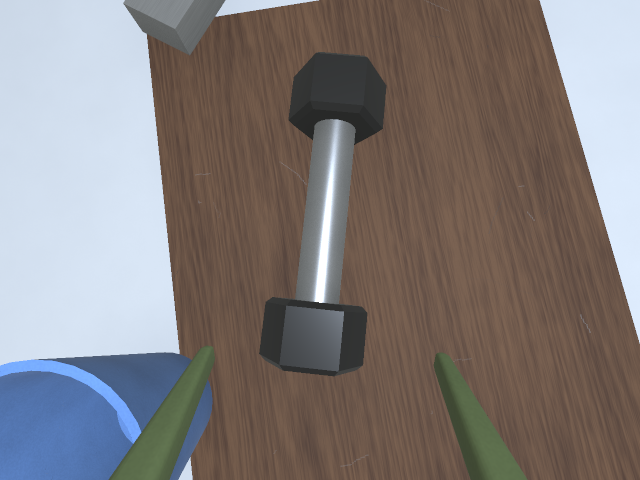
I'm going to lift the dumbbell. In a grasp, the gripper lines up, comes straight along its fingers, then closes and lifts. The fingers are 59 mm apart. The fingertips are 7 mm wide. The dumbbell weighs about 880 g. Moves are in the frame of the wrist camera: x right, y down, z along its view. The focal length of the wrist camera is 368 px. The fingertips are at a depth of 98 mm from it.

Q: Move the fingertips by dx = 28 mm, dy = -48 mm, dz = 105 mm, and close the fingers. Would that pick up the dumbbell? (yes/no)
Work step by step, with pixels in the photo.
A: Open fingertips: (319, 209) and (426, 211)
Their height above the table: 27 mm
Way in: a finger hits the dumbbell at (317, 220).
Answer: no
